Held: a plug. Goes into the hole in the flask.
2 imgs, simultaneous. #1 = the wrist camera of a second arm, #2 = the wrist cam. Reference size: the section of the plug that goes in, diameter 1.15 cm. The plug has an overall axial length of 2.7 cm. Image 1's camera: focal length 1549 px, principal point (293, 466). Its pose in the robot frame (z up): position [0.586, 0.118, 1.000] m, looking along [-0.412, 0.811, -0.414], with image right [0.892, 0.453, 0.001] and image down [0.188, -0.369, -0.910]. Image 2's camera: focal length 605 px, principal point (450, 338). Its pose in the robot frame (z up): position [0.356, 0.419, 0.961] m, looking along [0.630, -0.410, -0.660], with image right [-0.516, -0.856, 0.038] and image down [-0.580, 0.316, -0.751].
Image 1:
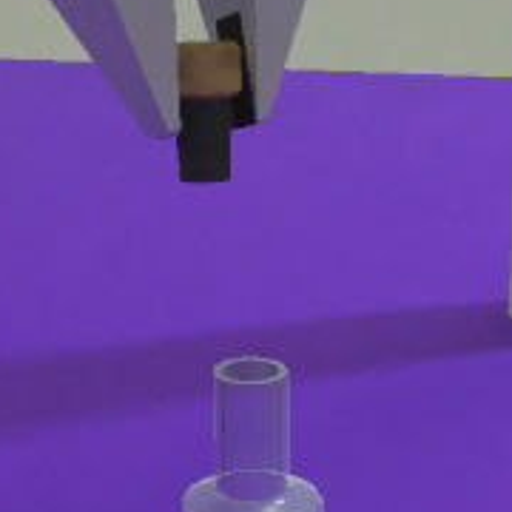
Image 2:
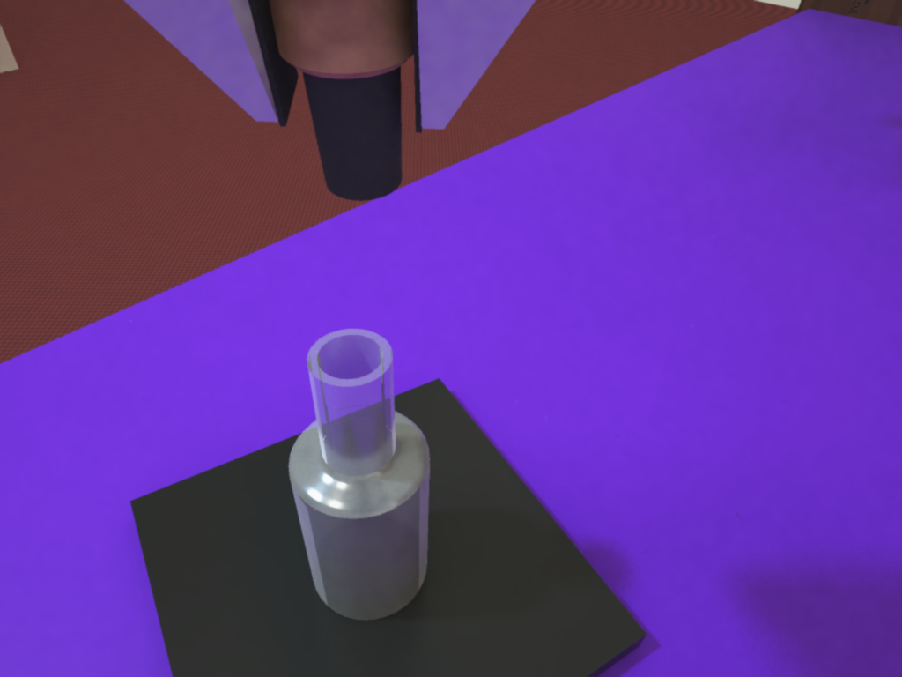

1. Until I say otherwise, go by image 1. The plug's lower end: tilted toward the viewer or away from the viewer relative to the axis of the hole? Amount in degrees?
toward, 6 deg
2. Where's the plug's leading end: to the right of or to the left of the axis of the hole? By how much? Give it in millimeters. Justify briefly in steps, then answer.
Lower end at (205, 179), hole at (250, 370)
Gap along the axis ≈ 40.5 mm
Pushed straight in, it lands at (209, 364)
Its miss has a component of 40.5 px to the left
Scale that way ≈ 4.66 px/mm
Offset = 40.5 / 4.66 = 8.7 mm
Final answer: left, 8.7 mm
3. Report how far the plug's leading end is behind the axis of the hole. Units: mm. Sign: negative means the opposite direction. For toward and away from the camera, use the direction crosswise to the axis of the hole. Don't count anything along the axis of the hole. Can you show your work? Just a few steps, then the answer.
Image 1: lower end at (205, 179), hole at (250, 370)
Image 2: lower end at (363, 179), hole at (350, 356)
Let g be the gap along the axis, d the offset away from image 1's camera, and s the offset to the right in image 1
s ≈ -8.7 mm
In image 1 it looks 39.2 mm out along the axis: 0.93 g + 0.36 d + 0.01 s = 39.2
In image 2 it looks 24.0 mm out along the axis: 0.73 g - 0.52 d + 0.44 s = 24.0
Solving: g = 40.8 mm, d = 3.8 mm
Final answer: 3.8
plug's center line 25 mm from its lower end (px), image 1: (200, 53)
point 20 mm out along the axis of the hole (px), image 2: (341, 269)
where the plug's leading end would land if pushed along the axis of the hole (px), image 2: (376, 385)
